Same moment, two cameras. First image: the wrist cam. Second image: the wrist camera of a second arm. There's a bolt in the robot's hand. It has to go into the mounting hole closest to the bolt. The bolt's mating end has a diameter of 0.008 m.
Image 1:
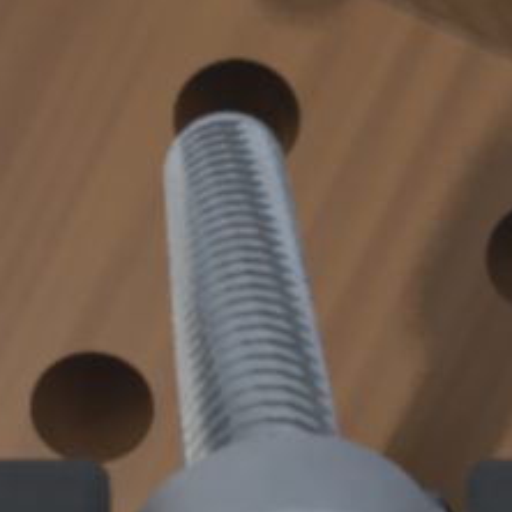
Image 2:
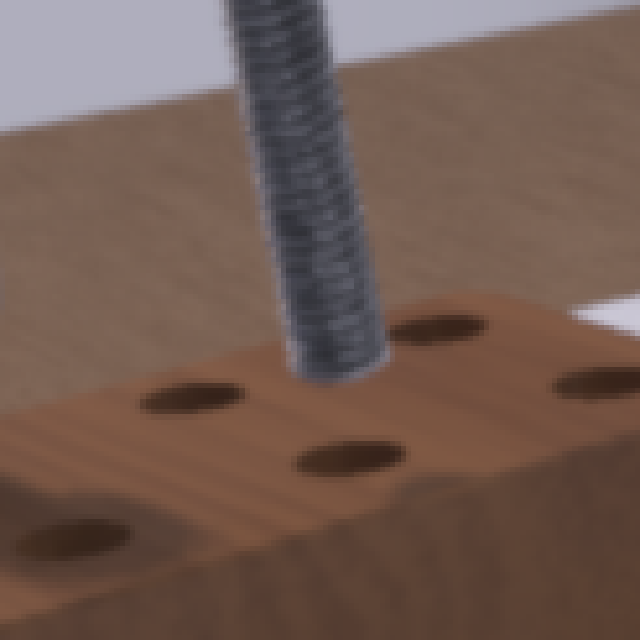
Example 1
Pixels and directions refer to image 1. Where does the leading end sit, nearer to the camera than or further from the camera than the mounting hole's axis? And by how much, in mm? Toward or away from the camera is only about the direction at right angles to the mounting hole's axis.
Further, 0.1 mm
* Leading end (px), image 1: [224, 165]
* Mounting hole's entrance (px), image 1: [236, 118]
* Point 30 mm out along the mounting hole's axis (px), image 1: [200, 344]
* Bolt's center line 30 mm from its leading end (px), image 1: [258, 424]
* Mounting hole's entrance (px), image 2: [350, 458]
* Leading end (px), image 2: [341, 365]
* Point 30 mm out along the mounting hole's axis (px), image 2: [308, 73]
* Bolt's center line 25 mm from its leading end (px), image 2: [281, 53]
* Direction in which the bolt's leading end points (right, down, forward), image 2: [0.18, 0.87, 0.45]
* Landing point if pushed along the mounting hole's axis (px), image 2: [351, 457]
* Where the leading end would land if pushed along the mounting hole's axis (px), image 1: [232, 119]
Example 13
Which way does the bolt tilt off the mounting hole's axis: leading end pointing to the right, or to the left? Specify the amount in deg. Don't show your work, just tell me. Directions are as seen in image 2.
Right, 5°
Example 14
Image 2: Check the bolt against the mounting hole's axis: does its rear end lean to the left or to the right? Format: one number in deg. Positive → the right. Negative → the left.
-5
